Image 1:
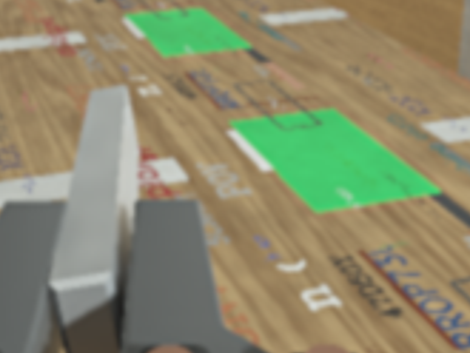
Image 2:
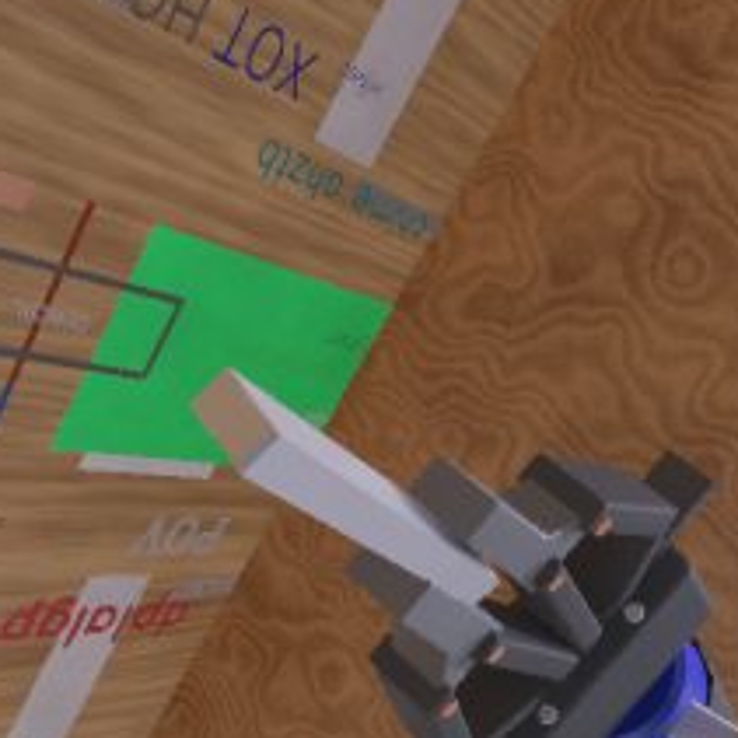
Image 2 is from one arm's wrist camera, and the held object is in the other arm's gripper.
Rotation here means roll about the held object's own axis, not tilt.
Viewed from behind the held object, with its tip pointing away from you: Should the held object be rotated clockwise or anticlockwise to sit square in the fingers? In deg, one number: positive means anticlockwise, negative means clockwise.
-9
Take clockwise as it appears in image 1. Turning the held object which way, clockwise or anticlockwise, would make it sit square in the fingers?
Clockwise
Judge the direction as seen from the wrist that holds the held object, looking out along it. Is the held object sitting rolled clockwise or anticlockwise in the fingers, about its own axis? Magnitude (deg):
Anticlockwise, 9°
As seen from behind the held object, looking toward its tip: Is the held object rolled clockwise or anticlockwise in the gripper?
Anticlockwise
